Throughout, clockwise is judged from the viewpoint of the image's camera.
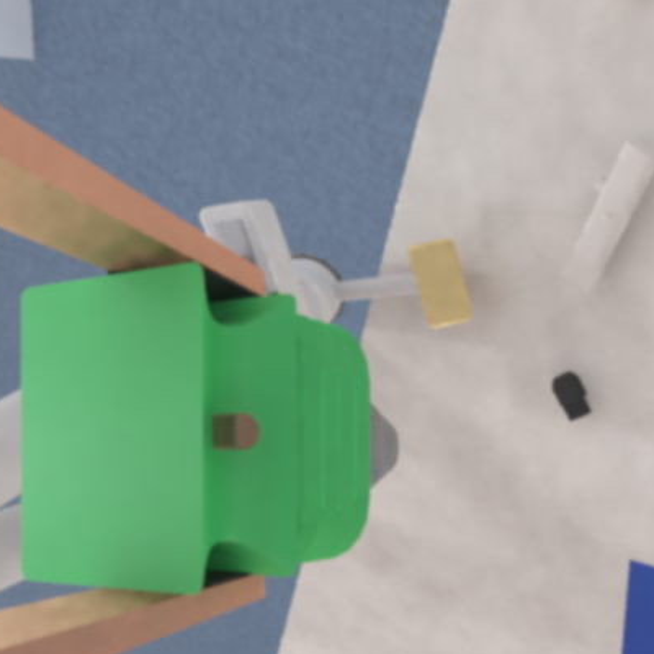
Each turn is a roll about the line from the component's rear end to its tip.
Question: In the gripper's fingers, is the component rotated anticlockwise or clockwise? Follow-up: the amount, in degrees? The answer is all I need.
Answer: 0.0 degrees
